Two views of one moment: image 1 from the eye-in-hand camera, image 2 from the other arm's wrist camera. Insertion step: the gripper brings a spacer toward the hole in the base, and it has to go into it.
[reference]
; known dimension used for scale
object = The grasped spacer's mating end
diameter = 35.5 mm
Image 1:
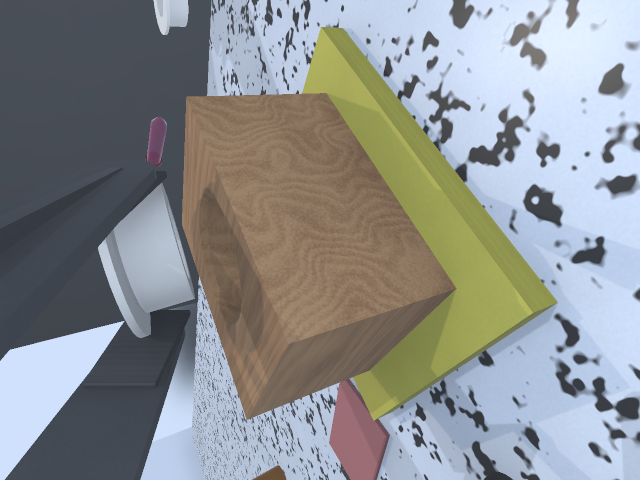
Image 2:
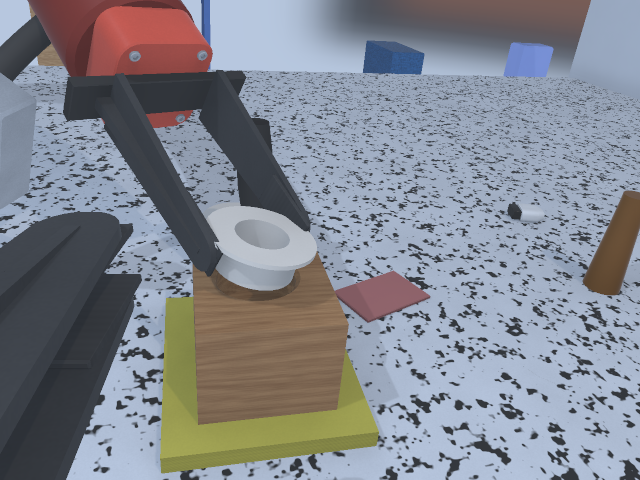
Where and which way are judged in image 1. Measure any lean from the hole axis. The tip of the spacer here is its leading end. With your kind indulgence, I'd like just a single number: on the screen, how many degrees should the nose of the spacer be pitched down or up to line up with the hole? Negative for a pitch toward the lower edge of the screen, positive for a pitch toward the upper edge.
-4°
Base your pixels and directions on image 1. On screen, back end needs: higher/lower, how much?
Higher, 4°
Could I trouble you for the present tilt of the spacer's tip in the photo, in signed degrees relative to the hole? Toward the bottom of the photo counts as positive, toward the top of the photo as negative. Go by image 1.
-4°
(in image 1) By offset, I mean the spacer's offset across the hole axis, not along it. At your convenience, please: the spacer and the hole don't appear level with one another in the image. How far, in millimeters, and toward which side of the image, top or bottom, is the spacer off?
Toward the top, 7.6 mm
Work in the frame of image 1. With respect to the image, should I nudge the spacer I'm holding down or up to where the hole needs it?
down
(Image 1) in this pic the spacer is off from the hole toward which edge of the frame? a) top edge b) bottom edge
a
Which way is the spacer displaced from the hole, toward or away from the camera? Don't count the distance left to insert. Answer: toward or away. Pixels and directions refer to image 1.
away
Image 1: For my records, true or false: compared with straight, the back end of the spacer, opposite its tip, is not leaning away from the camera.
False
